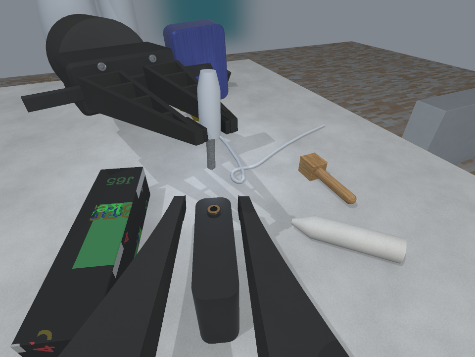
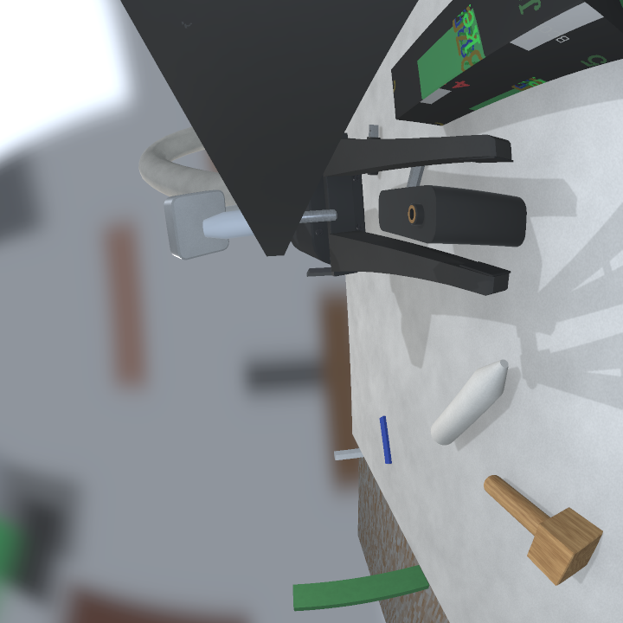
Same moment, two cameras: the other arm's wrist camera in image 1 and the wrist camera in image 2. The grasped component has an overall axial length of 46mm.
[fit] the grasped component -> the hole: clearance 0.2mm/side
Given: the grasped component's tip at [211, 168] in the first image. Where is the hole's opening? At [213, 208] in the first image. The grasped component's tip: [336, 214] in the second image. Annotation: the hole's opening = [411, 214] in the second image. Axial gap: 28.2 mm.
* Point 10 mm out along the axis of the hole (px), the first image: [212, 195]
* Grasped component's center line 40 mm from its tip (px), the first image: [208, 85]
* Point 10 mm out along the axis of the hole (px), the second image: [386, 213]
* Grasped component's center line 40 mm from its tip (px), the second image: [221, 226]
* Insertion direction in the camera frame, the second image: [1.00, -0.06, 0.05]
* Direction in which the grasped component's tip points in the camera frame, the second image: [0.99, -0.11, 0.07]
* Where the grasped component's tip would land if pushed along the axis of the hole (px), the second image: [411, 215]
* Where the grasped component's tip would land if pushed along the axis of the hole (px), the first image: [214, 209]
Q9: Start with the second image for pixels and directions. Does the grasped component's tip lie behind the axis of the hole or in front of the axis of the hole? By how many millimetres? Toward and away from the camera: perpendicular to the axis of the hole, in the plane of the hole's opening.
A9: Behind, 0.7 mm
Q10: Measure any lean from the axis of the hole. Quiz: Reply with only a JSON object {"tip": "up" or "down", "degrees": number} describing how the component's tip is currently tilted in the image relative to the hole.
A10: {"tip": "up", "degrees": 2.1}
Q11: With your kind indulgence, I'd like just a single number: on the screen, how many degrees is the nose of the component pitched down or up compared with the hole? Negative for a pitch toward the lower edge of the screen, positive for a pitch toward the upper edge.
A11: +2.1°
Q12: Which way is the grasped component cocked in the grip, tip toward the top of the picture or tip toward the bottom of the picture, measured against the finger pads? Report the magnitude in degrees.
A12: Up, 2.8°
